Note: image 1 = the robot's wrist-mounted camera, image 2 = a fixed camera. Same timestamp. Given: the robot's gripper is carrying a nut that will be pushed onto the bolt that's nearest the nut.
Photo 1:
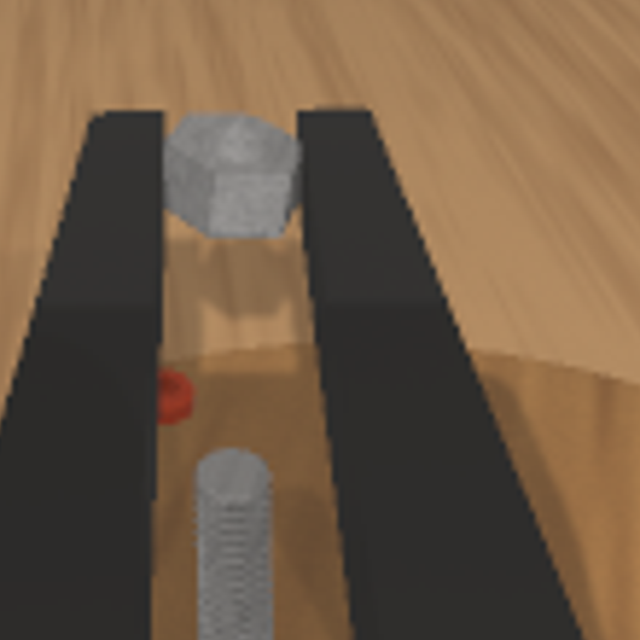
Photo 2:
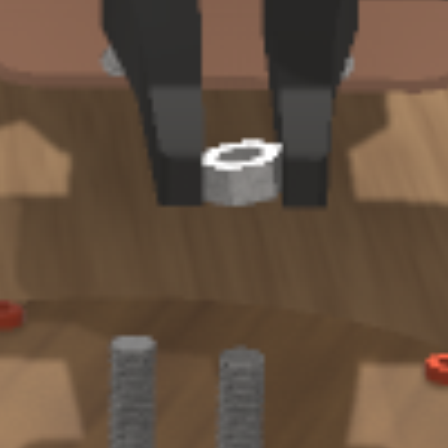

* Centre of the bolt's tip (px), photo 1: [232, 471]
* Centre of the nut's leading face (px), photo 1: [227, 206]
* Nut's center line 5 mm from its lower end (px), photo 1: [236, 144]
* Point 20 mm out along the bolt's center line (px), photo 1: [228, 228]
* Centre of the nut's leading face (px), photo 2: [245, 193]
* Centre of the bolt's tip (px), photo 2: [241, 355]
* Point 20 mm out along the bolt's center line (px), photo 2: [245, 206]
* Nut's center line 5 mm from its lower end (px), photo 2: [240, 155]
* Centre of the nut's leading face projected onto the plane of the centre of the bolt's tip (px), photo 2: [241, 355]
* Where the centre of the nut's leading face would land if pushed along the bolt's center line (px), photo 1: [232, 472]

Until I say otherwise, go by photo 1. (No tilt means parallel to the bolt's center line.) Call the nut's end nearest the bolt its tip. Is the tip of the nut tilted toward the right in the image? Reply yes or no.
no

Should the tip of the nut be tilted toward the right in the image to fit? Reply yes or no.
yes

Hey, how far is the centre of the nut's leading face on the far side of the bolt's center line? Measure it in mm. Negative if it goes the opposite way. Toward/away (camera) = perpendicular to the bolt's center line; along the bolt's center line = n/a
0

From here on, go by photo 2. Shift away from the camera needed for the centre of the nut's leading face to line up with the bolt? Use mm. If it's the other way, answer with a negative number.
0

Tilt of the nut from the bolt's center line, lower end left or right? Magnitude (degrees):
9 degrees right

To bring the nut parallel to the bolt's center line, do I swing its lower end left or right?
Left
